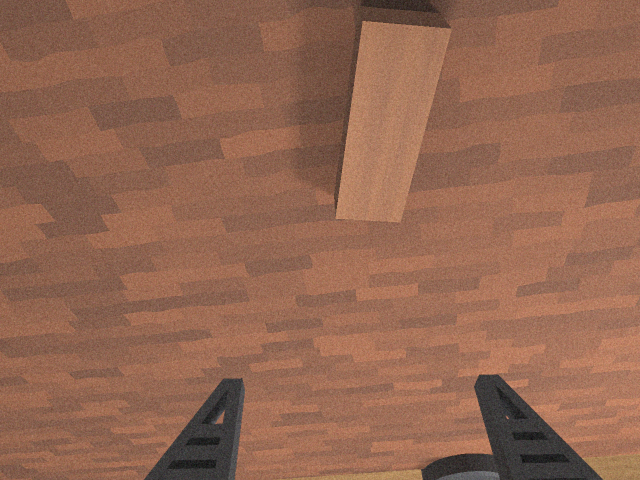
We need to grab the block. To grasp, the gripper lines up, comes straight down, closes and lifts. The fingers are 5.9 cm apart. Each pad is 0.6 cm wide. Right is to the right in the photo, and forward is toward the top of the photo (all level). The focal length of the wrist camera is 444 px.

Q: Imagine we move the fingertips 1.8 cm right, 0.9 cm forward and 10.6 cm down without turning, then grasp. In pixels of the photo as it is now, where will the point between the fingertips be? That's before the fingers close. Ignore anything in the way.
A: (384, 140)

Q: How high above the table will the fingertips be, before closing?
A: 2.1 cm

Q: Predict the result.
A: The fingers miss it, and close on air.

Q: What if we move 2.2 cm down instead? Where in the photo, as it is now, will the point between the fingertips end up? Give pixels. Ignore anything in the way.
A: (354, 313)

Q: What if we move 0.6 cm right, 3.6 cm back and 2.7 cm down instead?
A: (365, 365)

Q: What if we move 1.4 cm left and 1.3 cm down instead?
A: (307, 340)

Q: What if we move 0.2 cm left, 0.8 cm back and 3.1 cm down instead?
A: (344, 306)
